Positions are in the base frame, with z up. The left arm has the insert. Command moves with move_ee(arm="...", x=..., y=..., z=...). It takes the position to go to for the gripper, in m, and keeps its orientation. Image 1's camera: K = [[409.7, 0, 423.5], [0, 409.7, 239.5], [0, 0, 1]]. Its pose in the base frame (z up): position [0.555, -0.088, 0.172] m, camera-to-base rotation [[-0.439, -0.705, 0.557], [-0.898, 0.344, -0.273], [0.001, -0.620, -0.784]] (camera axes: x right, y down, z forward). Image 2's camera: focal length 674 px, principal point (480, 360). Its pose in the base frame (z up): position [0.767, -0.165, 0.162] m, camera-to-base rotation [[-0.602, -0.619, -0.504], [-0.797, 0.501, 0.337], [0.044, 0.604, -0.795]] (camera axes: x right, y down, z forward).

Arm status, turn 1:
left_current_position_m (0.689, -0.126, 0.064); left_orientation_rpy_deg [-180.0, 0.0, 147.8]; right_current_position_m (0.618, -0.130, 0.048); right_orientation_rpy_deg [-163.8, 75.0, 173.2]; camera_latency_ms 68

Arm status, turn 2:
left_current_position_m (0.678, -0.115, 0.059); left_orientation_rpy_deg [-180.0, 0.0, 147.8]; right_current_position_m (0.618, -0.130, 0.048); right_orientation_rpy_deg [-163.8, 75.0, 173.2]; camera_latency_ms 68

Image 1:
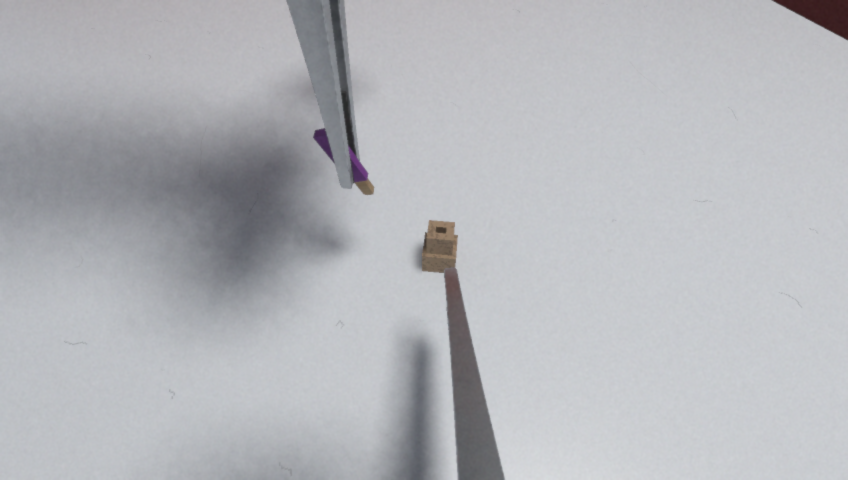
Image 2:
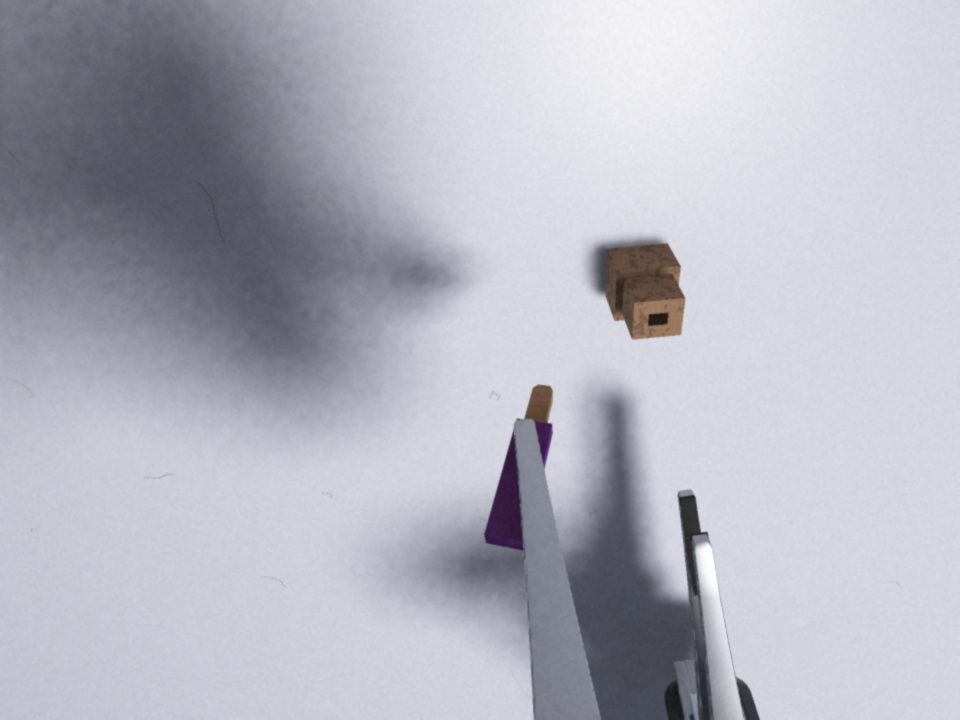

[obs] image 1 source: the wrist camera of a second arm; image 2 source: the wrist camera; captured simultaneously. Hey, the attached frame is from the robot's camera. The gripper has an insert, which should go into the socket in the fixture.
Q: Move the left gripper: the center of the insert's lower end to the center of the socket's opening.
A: move_ee(arm="left", x=0.662, y=-0.142, z=0.037)
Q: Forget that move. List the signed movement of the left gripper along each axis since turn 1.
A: (-0.011, 0.011, -0.005)
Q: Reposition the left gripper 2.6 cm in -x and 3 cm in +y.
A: move_ee(arm="left", x=0.652, y=-0.085, z=0.059)
